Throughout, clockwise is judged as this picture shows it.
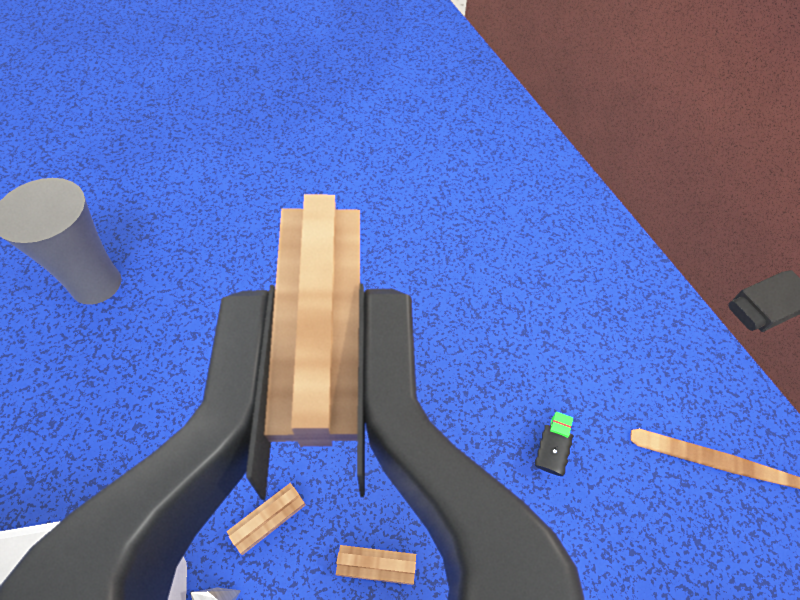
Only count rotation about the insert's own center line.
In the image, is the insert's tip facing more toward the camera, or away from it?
Away

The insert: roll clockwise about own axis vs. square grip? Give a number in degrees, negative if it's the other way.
+3
